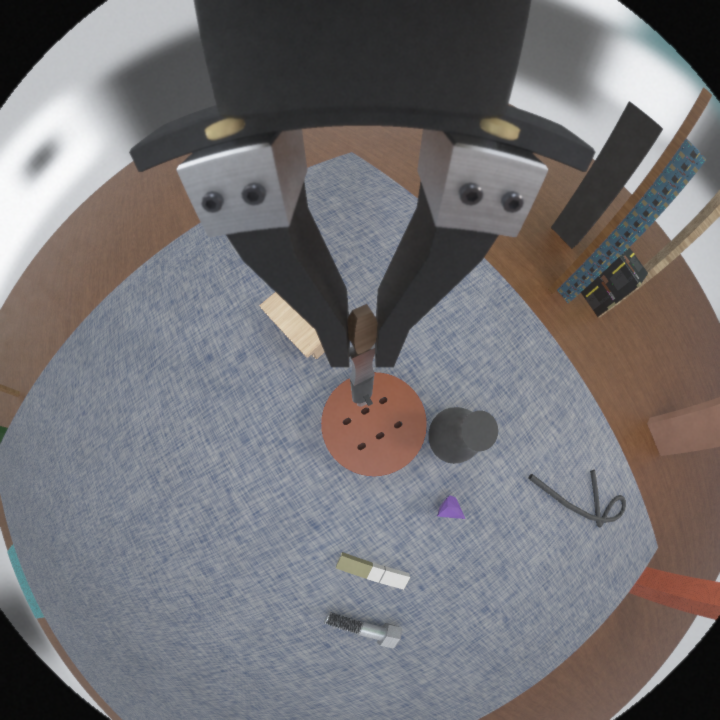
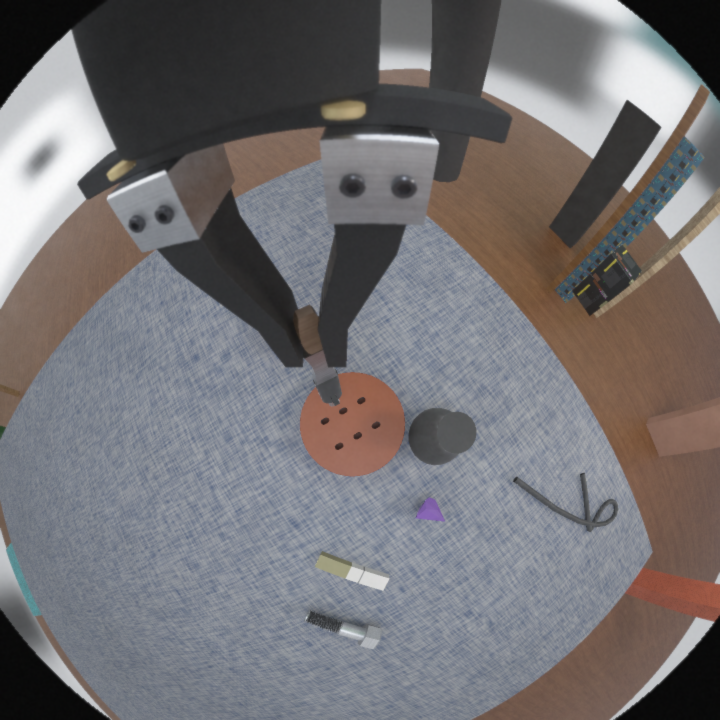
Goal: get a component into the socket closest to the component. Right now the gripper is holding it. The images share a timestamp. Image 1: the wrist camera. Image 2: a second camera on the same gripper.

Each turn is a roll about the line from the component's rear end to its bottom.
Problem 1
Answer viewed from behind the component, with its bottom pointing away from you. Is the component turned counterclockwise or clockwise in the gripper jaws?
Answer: counterclockwise
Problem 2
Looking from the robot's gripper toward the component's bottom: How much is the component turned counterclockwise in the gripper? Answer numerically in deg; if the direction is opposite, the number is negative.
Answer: 28
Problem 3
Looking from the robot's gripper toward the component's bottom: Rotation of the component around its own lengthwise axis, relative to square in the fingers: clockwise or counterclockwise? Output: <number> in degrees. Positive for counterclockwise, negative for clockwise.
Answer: 28
